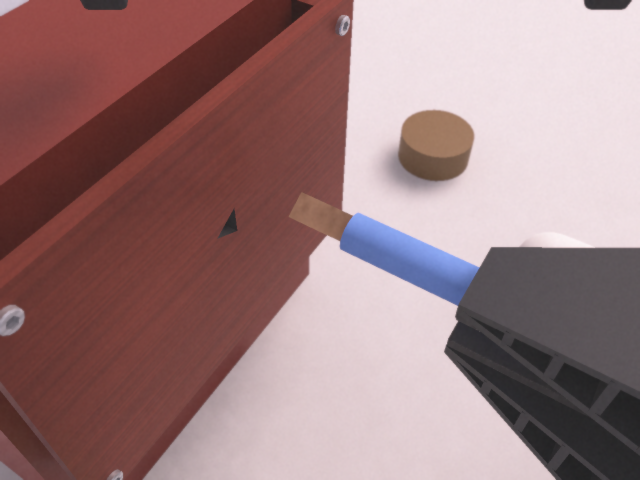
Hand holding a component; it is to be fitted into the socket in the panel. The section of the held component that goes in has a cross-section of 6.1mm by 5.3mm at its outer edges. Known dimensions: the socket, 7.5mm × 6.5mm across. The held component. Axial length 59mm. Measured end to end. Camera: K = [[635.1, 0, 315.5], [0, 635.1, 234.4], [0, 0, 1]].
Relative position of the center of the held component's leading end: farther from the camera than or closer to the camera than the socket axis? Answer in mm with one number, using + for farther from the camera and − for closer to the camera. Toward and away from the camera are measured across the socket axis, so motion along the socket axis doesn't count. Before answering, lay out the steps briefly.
Leading end at (297, 206), socket at (229, 225)
Gap along the axis ≈ 8.9 mm
Pushed straight in, it lands at (263, 190)
Its miss has a component of 14.8 px farther from the camera
Scale that way ≈ 2.1 px/mm
Offset = 14.8 / 2.1 = 7.0 mm
Final answer: +7.0
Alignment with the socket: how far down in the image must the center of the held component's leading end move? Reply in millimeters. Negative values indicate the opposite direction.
+10.1
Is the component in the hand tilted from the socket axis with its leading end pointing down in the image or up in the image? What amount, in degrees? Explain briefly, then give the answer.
Leading end at (297, 206)
30 mm back along its center line: (422, 265)
If it were straight, that would be at (421, 265)
The difference has a component of 1.2 px up in the image
At about 4.97 px/mm, that's 1.2 / 4.97 = 0.2 mm
Its back end leans asin(0.2 / 30) = 0° that way
Final answer: 0°
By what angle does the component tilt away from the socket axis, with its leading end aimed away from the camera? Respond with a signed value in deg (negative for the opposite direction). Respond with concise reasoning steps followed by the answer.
Leading end at (297, 206)
30 mm back along its center line: (422, 265)
If it were straight, that would be at (421, 265)
The difference has a component of 0.5 px farther from the camera
At about 0.94 px/mm, that's 0.5 / 0.94 = 0.5 mm
Its back end leans asin(0.5 / 30) = 1° that way, so its leading end points closer to the camera
Final answer: -1
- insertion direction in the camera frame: [-0.84, -0.41, 0.35]
